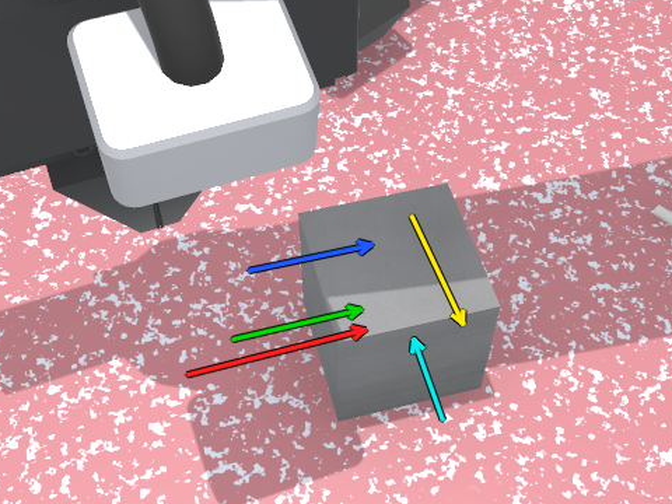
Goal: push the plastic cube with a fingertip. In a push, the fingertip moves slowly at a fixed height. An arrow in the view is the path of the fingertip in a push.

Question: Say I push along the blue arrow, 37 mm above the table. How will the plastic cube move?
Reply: It slides, and turns clockwise by about 35° (seen from above).
